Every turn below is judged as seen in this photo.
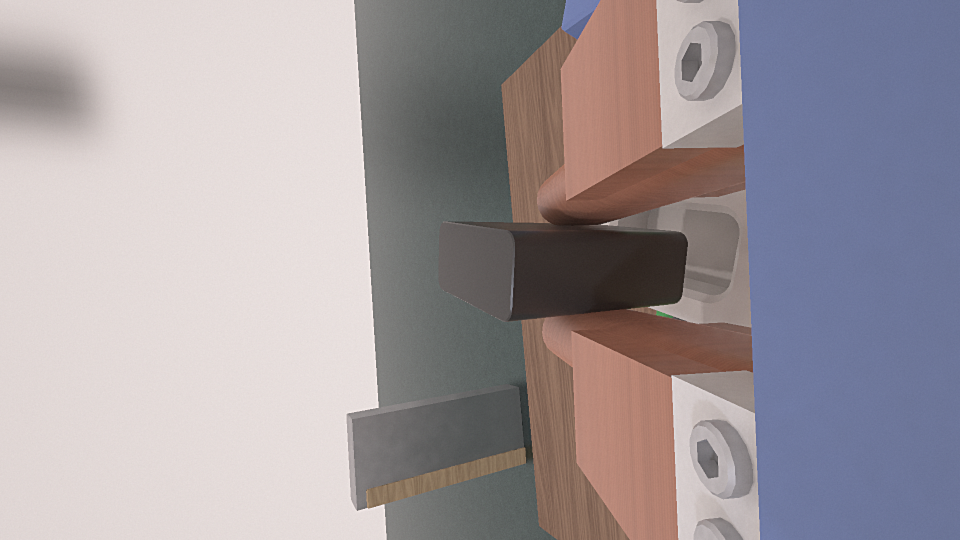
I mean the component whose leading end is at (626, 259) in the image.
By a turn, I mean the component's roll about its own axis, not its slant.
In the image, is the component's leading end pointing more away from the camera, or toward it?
away

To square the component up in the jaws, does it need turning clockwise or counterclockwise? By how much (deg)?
9.8 deg counterclockwise
